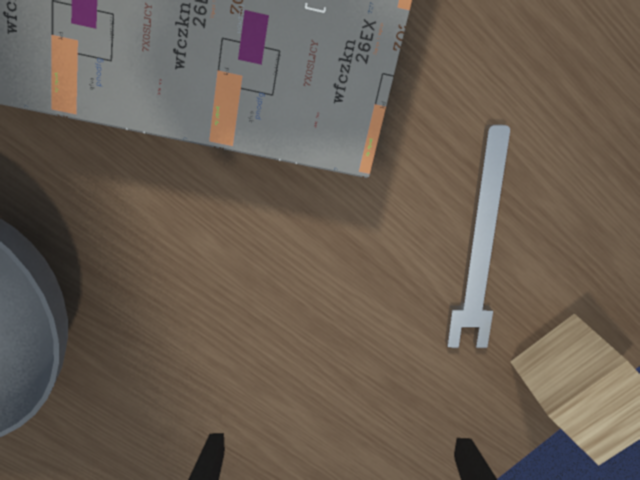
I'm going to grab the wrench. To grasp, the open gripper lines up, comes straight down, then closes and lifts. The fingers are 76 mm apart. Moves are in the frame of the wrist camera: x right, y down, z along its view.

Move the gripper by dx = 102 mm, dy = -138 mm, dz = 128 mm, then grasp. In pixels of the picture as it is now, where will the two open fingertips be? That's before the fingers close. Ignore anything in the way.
(434, 123) and (556, 127)

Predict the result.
It's held firmly, and lifts cleanly.

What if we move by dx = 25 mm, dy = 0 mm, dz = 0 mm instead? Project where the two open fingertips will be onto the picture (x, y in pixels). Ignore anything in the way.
(300, 441) and (530, 445)

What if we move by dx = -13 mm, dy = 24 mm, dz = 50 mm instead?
(220, 443) and (392, 446)
